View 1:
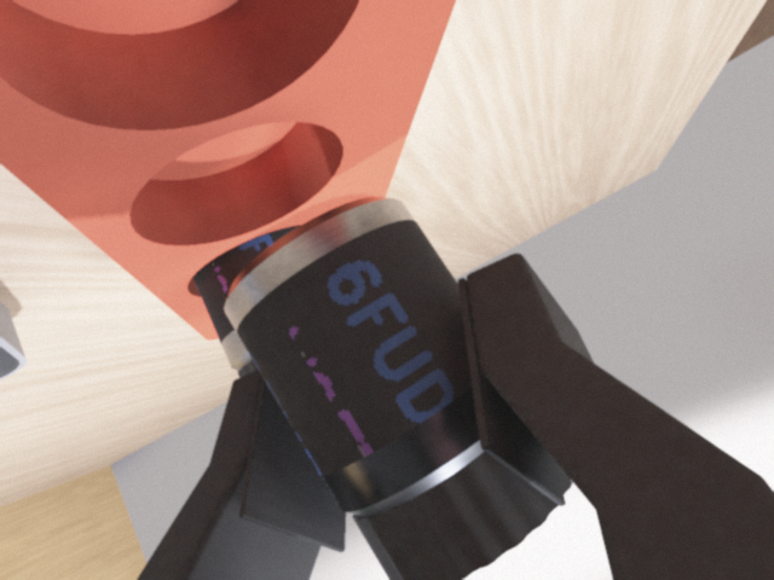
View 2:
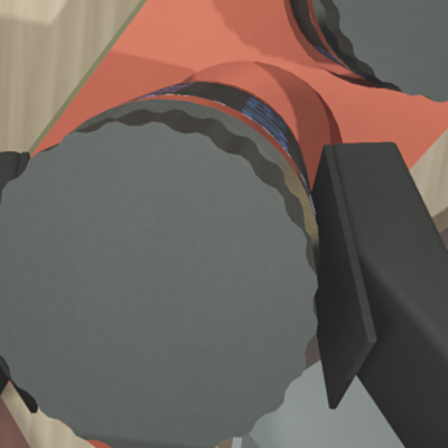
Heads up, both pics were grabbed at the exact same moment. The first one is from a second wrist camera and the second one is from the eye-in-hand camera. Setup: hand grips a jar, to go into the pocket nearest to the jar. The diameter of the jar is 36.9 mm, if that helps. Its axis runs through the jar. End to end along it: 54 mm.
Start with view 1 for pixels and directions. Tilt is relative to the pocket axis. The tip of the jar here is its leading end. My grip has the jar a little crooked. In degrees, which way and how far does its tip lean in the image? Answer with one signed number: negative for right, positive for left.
6.7°

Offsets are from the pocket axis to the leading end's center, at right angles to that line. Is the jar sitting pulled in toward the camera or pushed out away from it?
Pulled in toward the camera, 3.4 mm.

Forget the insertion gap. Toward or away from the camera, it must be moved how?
Away from the camera

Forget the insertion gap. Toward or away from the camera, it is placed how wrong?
Too much toward the camera

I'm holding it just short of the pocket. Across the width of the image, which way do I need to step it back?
To the left.

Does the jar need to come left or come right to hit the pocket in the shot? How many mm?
Left, 6.7 mm
